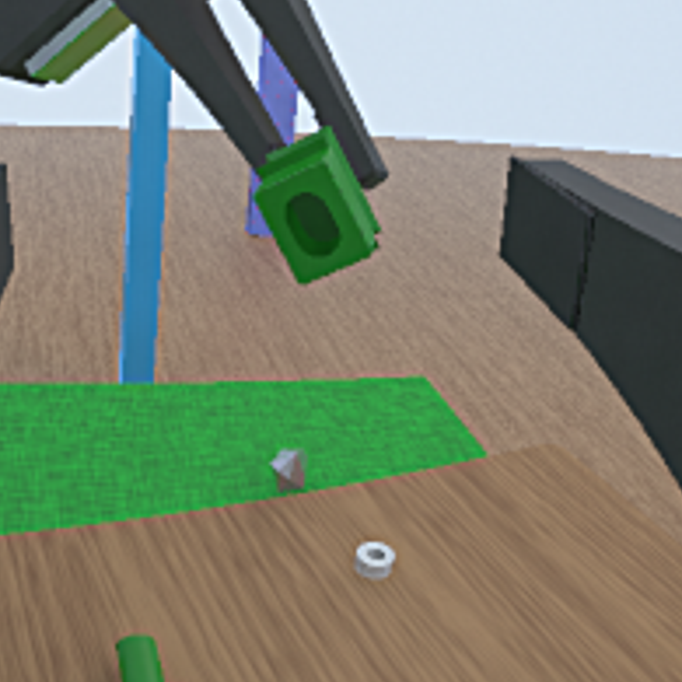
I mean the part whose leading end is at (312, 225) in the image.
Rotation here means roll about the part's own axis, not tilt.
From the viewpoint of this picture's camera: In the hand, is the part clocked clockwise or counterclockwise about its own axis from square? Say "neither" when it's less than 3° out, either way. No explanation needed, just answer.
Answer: clockwise
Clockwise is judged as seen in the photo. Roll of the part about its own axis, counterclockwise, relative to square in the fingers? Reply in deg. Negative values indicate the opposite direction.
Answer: -9
